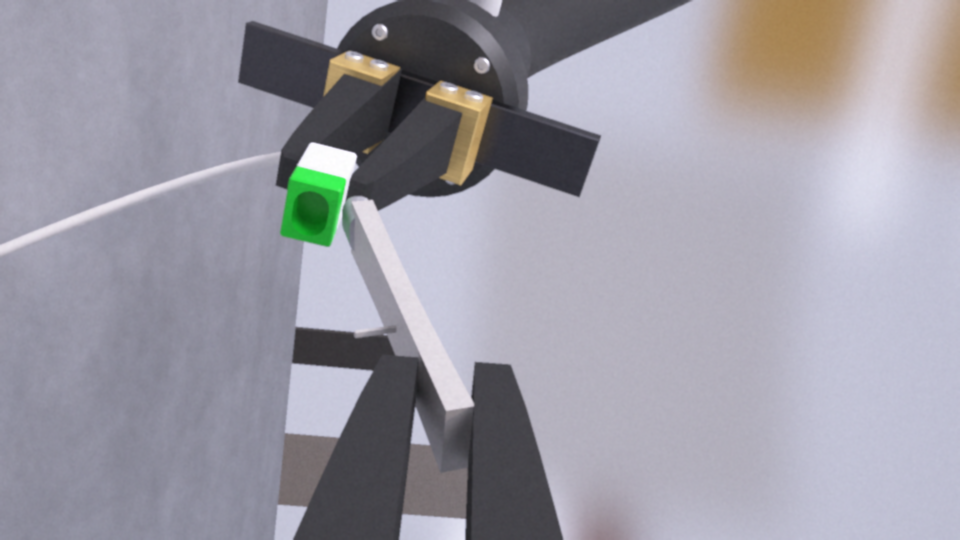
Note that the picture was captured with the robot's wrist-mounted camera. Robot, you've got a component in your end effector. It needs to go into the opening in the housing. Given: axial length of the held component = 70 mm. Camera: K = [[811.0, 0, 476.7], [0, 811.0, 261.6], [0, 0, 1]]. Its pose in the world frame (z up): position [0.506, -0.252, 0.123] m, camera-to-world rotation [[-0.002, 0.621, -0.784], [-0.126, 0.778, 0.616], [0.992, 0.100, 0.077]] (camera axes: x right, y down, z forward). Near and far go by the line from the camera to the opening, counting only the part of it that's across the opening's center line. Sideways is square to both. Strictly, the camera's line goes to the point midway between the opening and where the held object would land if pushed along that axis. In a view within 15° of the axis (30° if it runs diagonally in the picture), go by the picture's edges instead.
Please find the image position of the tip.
[355, 213]
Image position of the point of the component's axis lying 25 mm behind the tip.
[383, 274]
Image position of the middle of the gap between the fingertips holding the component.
[445, 379]
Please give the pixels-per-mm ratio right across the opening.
4.7
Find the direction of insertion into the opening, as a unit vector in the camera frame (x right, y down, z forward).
[0.01, -0.46, 0.89]
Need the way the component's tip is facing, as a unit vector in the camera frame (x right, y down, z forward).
[-0.33, -0.51, 0.79]
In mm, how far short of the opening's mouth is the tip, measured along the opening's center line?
3 mm
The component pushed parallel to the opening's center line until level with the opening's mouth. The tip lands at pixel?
[357, 207]
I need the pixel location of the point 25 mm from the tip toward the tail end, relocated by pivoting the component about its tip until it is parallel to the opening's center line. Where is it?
[336, 267]
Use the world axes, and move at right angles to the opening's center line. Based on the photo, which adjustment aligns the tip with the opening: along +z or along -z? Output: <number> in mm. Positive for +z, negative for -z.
-10
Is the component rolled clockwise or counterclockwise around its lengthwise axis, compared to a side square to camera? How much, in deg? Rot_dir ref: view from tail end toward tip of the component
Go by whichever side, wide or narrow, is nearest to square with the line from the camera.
clockwise, 22°
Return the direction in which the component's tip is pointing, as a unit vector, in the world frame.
[-0.94, 0.13, -0.32]
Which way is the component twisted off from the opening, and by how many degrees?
Counterclockwise, 11°
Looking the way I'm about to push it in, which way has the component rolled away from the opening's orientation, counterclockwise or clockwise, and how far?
Counterclockwise, 11°.
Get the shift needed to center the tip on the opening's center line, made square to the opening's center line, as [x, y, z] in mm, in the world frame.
[0.2, 2.8, -10.1]
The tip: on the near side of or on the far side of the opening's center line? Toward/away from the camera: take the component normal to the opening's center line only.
near side
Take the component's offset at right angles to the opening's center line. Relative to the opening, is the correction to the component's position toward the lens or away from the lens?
Away from the lens
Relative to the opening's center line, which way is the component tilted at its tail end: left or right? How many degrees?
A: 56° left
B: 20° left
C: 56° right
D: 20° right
D
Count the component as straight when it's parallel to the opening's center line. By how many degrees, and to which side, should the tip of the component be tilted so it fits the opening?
20° to the right
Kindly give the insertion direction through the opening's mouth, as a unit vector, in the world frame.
[-0.98, 0.19, 0.03]
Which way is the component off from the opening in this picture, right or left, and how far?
Right, 9 mm
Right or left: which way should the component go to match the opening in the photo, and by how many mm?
Left, 9 mm
